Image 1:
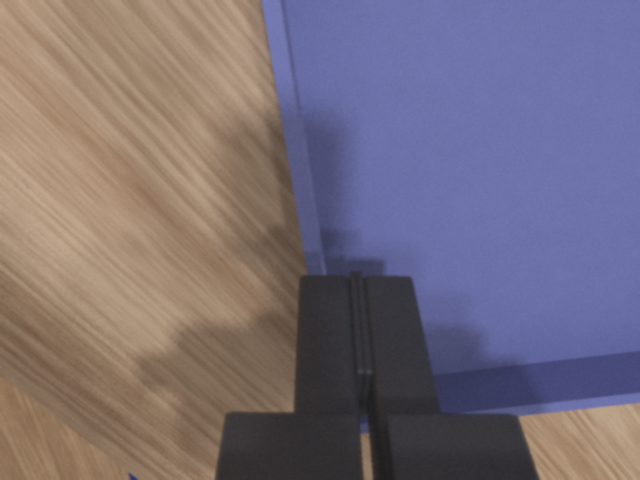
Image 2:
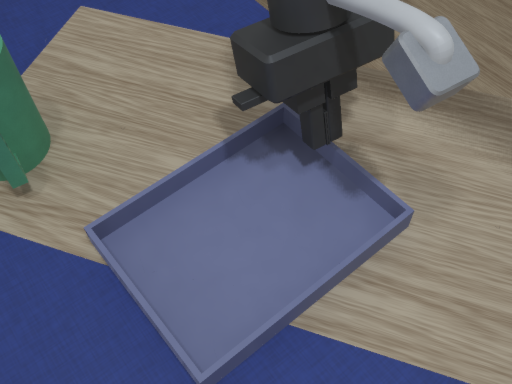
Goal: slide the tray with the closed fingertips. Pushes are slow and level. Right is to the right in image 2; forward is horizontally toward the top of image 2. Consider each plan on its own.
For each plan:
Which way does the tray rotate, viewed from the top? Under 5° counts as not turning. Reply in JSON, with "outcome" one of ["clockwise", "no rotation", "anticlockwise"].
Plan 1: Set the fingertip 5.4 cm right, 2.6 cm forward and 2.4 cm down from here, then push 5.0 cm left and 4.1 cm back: {"outcome": "no rotation"}
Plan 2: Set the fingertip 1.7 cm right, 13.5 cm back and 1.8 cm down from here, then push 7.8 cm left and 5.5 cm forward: {"outcome": "clockwise"}
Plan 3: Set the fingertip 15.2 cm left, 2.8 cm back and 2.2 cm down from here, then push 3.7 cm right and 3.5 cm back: {"outcome": "anticlockwise"}
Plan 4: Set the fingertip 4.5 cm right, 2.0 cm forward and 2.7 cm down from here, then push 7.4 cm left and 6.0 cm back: {"outcome": "no rotation"}
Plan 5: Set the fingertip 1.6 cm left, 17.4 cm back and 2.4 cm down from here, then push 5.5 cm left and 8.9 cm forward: {"outcome": "clockwise"}
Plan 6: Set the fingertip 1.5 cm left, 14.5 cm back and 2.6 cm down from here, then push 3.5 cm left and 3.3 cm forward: {"outcome": "clockwise"}
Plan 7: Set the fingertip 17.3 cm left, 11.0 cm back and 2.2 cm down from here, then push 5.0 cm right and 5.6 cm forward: {"outcome": "clockwise"}
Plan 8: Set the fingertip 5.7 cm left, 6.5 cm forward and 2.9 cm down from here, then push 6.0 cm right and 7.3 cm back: {"outcome": "clockwise"}
